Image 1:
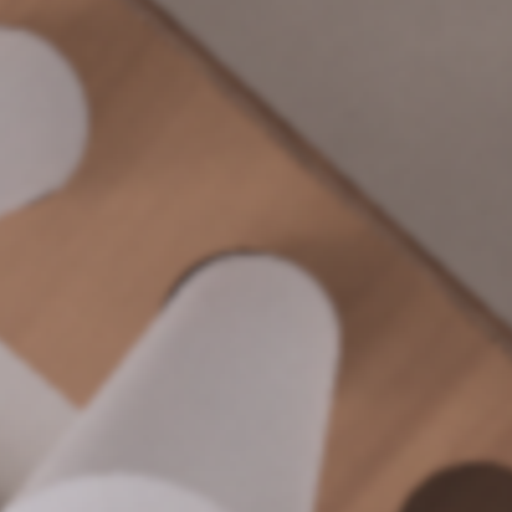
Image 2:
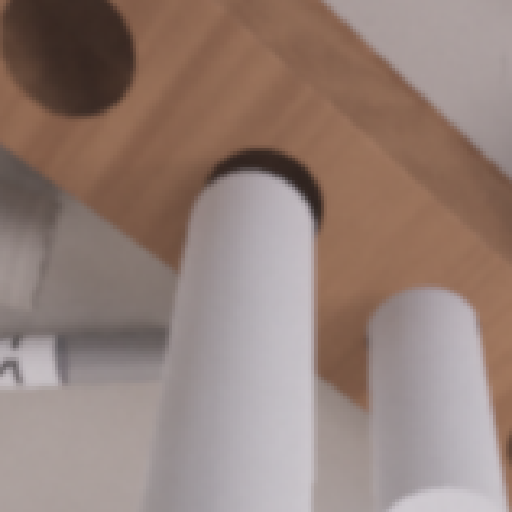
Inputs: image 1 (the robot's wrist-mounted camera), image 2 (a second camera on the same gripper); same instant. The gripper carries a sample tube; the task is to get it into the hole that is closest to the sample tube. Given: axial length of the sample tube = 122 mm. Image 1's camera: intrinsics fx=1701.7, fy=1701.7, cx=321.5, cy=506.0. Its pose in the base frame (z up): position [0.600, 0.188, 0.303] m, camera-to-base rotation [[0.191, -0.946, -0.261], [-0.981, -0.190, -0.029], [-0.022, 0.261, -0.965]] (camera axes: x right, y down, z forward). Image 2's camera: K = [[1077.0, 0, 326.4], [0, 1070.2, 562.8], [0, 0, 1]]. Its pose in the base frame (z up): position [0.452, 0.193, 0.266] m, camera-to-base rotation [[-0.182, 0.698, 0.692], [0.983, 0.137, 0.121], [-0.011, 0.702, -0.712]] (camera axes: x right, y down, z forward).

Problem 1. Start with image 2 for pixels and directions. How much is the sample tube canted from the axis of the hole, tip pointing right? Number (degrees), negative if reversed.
-1
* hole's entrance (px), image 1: [243, 336]
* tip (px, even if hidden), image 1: [252, 340]
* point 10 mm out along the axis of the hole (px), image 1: [239, 348]
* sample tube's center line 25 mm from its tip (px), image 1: [236, 375]
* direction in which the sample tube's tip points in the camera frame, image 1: [0.04, -0.27, 0.96]
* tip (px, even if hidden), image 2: [252, 228]
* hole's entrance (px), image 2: [262, 208]
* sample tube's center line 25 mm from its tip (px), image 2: [246, 291]
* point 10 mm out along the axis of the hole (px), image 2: [259, 231]
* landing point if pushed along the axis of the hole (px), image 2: [254, 211]
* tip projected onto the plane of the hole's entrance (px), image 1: [255, 331]
